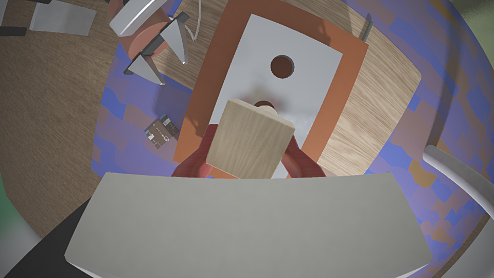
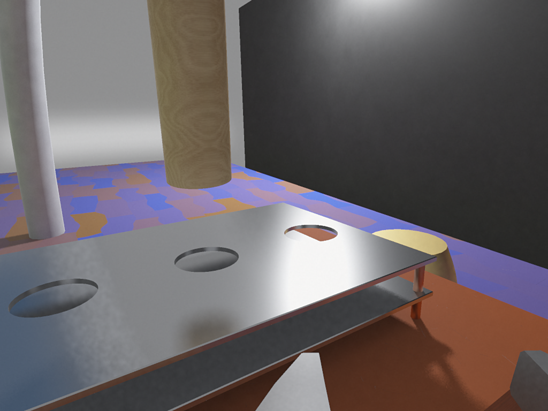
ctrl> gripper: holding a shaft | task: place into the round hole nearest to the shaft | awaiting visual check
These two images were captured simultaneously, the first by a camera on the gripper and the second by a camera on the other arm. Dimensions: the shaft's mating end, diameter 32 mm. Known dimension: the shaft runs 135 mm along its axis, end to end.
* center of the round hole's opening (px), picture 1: (263, 112)
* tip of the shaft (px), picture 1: (265, 118)
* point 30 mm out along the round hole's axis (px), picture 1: (263, 116)
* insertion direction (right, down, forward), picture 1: [0.07, -0.29, 0.95]
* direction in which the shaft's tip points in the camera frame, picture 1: [0.16, -0.21, 0.96]
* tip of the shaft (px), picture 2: (199, 178)
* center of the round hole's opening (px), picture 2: (206, 258)
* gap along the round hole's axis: 42 mm
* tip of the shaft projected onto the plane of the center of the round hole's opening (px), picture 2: (205, 257)
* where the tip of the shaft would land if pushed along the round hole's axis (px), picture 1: (264, 112)
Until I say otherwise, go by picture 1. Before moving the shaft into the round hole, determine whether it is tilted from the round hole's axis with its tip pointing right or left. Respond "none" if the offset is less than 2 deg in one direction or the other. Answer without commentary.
right
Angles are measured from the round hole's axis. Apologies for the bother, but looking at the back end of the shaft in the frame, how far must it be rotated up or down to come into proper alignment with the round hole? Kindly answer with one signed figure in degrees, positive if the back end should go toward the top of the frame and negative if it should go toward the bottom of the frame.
-4.3°
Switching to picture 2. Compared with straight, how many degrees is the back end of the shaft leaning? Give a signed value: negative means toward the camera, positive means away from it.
-6.5°
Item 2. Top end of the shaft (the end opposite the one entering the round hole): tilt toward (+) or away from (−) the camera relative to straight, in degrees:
6.5°
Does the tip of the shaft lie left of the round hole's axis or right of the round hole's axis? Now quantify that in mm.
1 mm left
